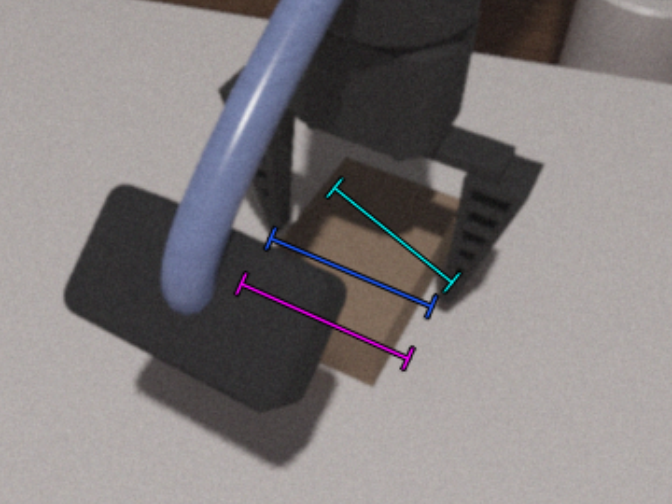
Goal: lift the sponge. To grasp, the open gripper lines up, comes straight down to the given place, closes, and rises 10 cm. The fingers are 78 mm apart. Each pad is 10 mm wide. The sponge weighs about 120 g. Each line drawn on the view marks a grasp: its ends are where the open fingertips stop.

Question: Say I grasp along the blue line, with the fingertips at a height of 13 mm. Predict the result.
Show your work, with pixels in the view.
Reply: Open fingertips: [270, 238] and [431, 306]
Way in: clear.
The fingers overlap it by 13 mm from their tips.
Width at the pads: 59 mm
Once gripped, the pads press on it head-on.
Weight: about 120 g
Center of mass: [358, 261], 8 mm horizontally from the middle of where it's gripped
The pads can hold that.
Answer: It's held firmly, and lifts cleanly.
